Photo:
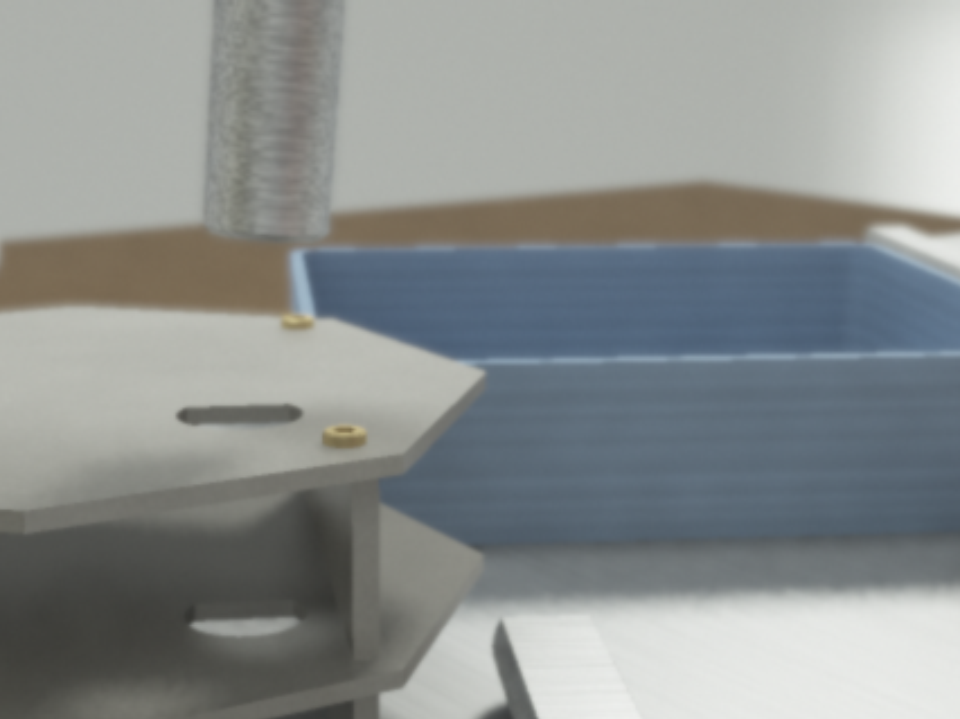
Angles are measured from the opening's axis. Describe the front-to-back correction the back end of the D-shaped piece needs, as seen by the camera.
Leaning toward the camera

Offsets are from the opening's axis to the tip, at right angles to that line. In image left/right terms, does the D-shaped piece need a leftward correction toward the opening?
Yes

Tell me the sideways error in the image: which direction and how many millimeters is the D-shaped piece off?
Right, 3 mm

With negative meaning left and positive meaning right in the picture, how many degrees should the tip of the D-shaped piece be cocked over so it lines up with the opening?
5.0°

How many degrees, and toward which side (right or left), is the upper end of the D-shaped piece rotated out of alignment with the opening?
5.0° to the right

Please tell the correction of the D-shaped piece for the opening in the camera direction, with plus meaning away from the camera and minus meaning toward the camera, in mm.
-3 mm

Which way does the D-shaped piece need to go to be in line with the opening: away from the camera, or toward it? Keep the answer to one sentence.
It needs to go toward the camera.

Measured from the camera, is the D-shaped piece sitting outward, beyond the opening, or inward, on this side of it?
Outward
